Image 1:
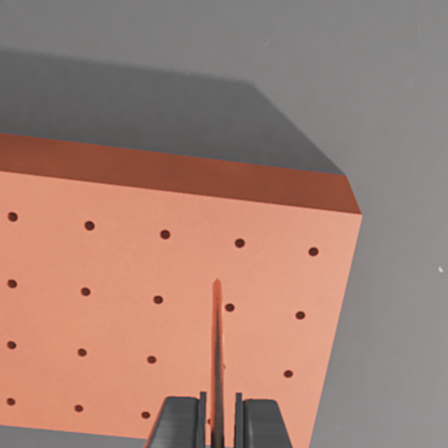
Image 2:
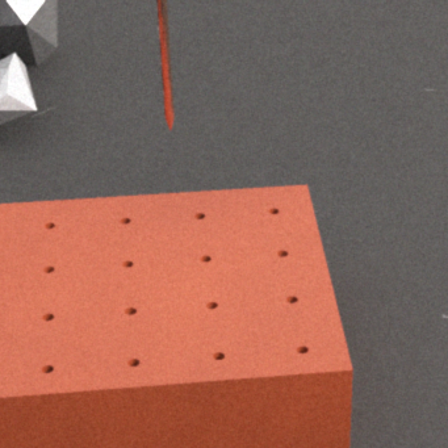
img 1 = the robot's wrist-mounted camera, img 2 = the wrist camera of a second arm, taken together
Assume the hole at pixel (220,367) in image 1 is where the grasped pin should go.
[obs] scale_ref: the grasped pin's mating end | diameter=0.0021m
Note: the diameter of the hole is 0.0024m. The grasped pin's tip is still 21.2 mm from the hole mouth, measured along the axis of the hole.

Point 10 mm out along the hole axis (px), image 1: [220, 391]

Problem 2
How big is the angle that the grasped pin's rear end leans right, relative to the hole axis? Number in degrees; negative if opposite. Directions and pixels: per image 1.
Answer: 0

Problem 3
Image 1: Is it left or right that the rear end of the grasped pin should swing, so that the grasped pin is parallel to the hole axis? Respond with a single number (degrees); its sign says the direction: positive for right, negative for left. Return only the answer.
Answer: 0
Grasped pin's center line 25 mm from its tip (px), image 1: [217, 344]
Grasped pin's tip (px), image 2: [170, 130]

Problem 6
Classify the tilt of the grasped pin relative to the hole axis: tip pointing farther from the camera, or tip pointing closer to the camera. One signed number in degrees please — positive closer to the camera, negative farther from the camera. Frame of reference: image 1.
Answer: -1

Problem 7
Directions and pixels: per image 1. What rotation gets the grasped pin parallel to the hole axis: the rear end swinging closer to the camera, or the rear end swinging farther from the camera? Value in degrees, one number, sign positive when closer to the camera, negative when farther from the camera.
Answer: -1

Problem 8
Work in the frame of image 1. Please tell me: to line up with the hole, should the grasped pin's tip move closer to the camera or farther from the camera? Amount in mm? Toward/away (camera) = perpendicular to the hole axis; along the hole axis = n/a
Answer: 35.1 mm farther
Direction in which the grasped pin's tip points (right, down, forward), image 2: [0.00, 0.79, 0.62]
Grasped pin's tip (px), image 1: [217, 278]
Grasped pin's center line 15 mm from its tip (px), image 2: [166, 65]
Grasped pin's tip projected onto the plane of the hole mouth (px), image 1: [216, 233]
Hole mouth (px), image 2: [211, 305]
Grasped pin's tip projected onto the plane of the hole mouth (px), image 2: [175, 213]
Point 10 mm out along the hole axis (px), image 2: [210, 265]

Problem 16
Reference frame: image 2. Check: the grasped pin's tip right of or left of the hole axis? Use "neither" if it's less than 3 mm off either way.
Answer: Left

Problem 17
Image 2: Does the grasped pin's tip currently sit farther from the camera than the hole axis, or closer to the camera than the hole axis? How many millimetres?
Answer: 34.5 mm farther

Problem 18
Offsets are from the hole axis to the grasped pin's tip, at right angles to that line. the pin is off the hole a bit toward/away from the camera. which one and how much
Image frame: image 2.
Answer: away, 34.5 mm
